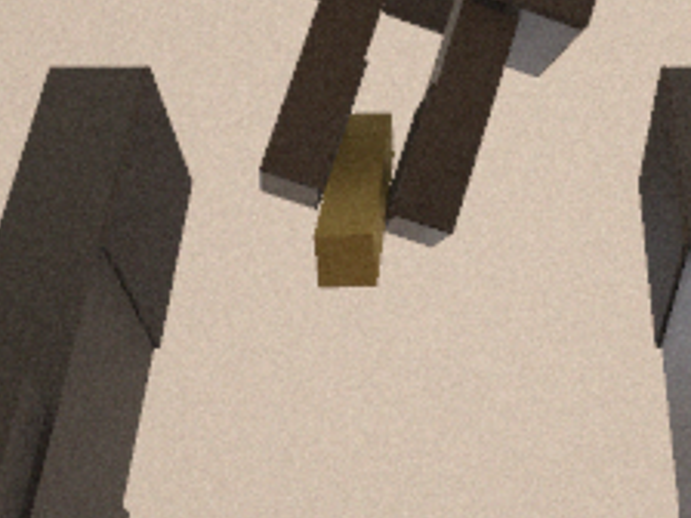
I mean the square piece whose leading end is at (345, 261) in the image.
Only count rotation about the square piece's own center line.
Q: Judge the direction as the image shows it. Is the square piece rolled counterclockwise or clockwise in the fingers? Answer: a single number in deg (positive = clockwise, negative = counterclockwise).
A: -22
